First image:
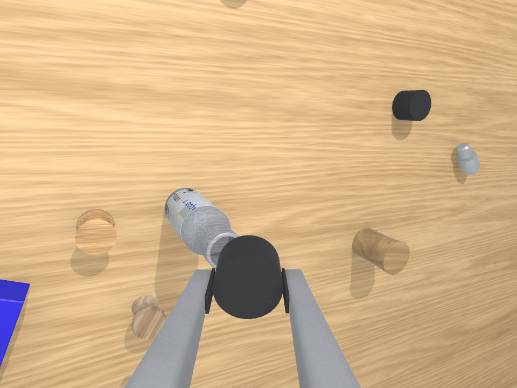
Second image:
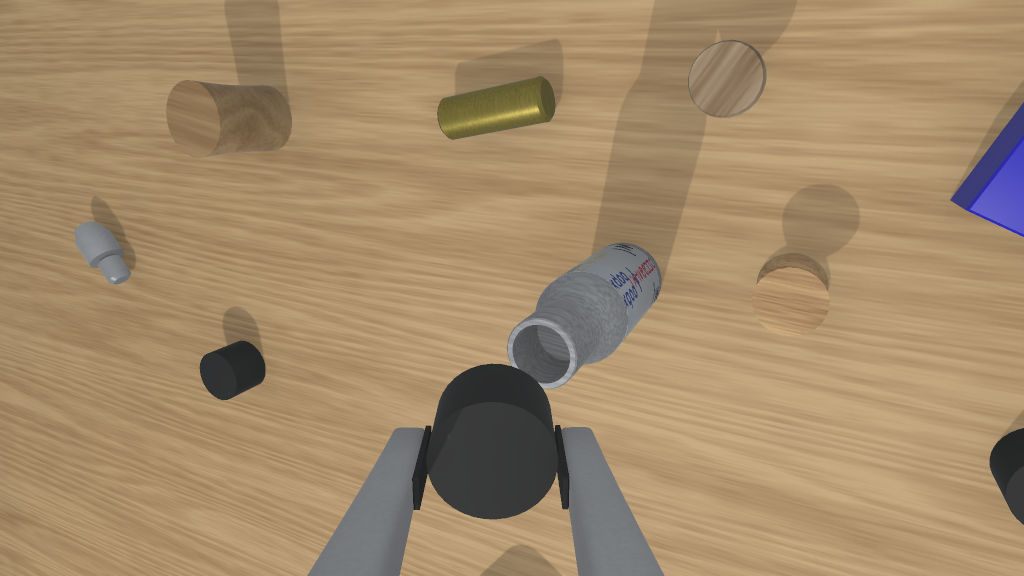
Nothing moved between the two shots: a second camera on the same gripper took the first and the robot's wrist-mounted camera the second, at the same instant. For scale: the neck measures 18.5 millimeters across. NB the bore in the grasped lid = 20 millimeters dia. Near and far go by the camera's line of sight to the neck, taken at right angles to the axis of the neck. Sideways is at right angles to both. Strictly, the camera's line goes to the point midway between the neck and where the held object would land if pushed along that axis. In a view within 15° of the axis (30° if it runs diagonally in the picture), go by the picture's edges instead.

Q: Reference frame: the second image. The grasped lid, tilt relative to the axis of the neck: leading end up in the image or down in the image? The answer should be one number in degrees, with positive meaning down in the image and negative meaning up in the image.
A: -18
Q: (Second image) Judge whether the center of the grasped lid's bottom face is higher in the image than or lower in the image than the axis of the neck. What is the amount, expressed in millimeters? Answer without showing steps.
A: 3.0 mm lower
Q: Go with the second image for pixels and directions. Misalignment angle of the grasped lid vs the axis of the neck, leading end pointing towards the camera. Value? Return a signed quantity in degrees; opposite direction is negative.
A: -18
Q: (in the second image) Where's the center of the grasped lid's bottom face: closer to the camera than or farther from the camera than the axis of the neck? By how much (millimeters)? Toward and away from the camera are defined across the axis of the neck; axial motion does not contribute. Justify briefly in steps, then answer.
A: The second image: leading end at (494, 416), neck at (540, 354)
The first image: leading end at (248, 263), neck at (226, 251)
Let g be the gap along the axis, d the offset away from the second image's camera, and s the offset downward in the second image
s ≈ 3.0 mm
In the second image it looks 16.1 mm out along the axis: 0.51 g + 0.86 d - 0.02 s = 16.1
In the first image it looks 9.5 mm out along the axis: 0.52 g - 0.17 d - 0.84 s = 9.5
Solving: g = 24.5 mm, d = 4.3 mm
Answer: 4.3 mm farther
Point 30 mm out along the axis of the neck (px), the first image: (253, 281)
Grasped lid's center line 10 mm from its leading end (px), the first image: (248, 276)
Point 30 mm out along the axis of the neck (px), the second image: (484, 405)
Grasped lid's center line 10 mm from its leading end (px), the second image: (493, 439)
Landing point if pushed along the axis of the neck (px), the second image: (538, 373)
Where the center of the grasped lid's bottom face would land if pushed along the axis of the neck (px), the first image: (226, 241)
